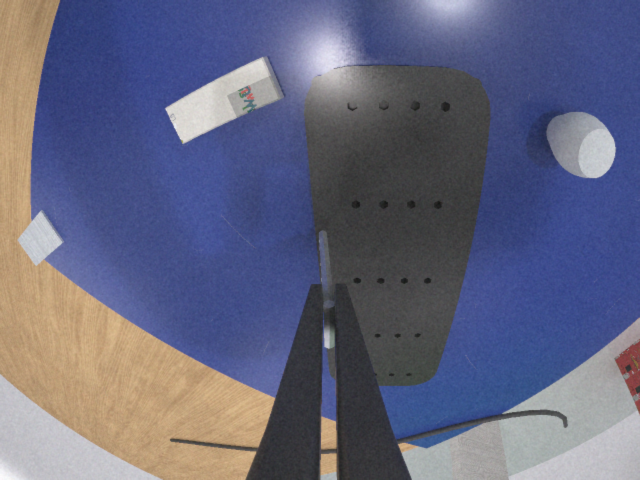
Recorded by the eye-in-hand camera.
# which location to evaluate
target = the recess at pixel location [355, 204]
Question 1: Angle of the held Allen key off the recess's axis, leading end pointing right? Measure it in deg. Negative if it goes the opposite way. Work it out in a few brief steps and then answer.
Leading end at [322, 233]
30 mm back along its center line: [326, 278]
If it were straight, that would be at [312, 283]
The difference has a component of 13.7 px right
At about 3.11 px/mm, that's 13.7 / 3.11 = 4.4 mm
Its back end leans asin(4.4 / 30) = 8° that way, so its leading end points left
So: -8

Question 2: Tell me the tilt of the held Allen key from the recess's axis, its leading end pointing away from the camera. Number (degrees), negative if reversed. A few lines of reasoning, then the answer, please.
Leading end at [322, 233]
30 mm back along its center line: [326, 278]
If it were straight, that would be at [312, 283]
The difference has a component of 5.2 px closer to the camera
At about 2.34 px/mm, that's 5.2 / 2.34 = 2.2 mm
Its back end leans asin(2.2 / 30) = 4° that way, so its leading end points farther from the camera
So: 4

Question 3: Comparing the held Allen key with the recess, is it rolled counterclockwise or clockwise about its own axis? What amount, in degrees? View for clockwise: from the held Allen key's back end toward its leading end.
Unclear from this view: somewhere between 19 deg clockwise and 10 deg counterclockwise. A closer look or another angle would help.

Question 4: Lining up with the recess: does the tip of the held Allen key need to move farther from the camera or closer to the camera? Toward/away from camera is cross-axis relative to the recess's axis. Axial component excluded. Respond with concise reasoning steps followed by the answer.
Leading end at [322, 233], recess at [355, 204]
Gap along the axis ≈ 4.2 mm
Pushed straight in, it lands at [323, 228]
Its miss has a component of 28.1 px farther from the camera
Scale that way ≈ 2.19 px/mm
Offset = 28.1 / 2.19 = 12.8 mm
So: closer

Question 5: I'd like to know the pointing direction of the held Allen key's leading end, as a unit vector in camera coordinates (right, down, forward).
[-0.03, -0.50, 0.87]

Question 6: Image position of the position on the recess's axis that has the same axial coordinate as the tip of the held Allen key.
[355, 209]
